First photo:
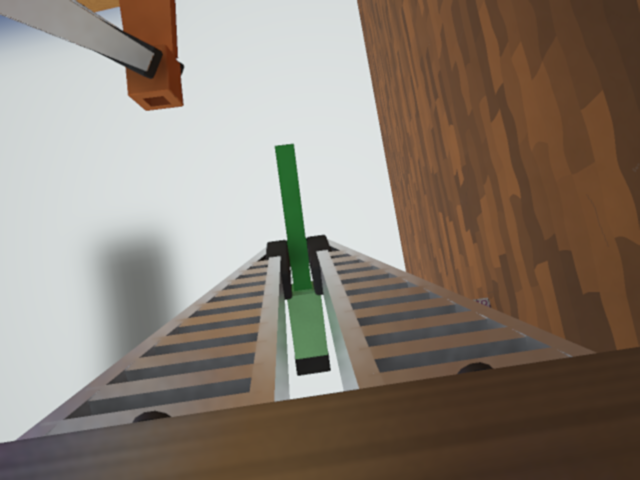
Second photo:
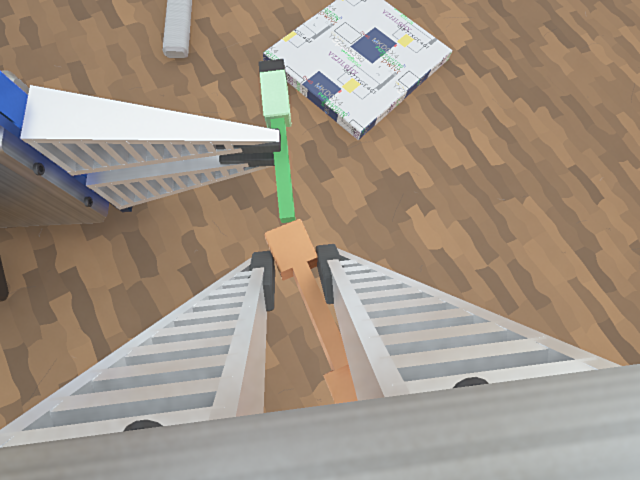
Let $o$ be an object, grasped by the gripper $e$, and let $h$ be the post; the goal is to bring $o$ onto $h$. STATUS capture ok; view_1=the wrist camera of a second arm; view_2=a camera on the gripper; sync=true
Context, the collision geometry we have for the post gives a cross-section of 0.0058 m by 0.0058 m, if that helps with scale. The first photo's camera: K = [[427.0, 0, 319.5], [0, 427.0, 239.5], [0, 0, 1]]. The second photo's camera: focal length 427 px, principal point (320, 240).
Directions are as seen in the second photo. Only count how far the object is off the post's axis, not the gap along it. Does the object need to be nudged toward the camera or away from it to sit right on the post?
Away from it
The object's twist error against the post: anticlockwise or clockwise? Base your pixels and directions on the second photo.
The twist error is clockwise.
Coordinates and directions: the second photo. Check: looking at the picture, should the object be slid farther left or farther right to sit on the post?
Farther right
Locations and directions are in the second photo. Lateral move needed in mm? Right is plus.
2 mm
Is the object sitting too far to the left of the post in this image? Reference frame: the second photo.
Yes
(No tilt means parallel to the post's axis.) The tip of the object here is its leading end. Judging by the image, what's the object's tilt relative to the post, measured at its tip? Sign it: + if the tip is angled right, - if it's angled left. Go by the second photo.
-17.2°
